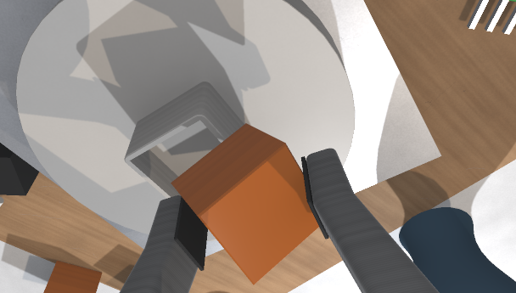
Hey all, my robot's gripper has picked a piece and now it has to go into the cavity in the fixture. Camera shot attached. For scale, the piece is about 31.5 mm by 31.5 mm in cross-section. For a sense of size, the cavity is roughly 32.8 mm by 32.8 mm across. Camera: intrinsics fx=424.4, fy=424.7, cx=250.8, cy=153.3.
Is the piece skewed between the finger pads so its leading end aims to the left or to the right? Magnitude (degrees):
Left, 32 degrees
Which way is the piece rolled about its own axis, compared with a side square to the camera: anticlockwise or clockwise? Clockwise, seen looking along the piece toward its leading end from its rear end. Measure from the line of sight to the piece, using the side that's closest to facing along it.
Clockwise
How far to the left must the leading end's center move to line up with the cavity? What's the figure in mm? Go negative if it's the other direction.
14.8
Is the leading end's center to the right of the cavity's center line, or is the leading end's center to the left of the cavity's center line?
Right
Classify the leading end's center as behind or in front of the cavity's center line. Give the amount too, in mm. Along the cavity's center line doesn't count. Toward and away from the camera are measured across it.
In front, 6.0 mm
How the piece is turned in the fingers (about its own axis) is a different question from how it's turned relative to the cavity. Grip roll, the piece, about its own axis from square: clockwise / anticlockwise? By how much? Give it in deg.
Anticlockwise, 7 degrees
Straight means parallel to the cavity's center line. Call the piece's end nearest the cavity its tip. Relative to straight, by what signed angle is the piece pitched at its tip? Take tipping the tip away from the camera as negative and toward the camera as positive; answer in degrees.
-26°
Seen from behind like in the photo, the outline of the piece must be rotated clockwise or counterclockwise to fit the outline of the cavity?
counterclockwise
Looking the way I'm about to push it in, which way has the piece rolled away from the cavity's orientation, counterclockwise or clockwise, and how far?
Clockwise, 7°.
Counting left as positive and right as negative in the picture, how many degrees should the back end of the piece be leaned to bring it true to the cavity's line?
23°
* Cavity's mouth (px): [192, 169]
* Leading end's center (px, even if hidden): [232, 185]
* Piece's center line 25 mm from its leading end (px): [266, 214]
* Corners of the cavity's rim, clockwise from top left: [129, 160], [200, 120], [253, 178], [186, 211]
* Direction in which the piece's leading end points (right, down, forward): [-0.43, -0.28, 0.86]
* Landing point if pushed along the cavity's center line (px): [233, 161]
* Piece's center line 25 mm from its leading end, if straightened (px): [229, 244]
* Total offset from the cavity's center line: 15.9 mm
